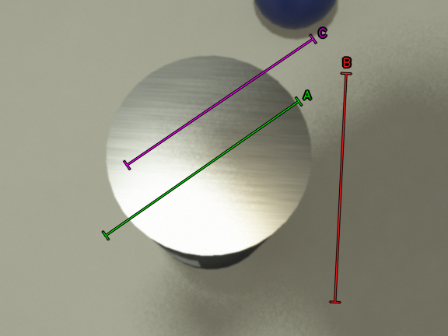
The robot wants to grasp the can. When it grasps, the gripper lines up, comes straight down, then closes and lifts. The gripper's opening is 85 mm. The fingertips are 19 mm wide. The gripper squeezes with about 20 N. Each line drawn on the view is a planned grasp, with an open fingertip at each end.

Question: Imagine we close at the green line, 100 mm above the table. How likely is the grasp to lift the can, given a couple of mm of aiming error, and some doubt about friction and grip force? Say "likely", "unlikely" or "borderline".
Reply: likely
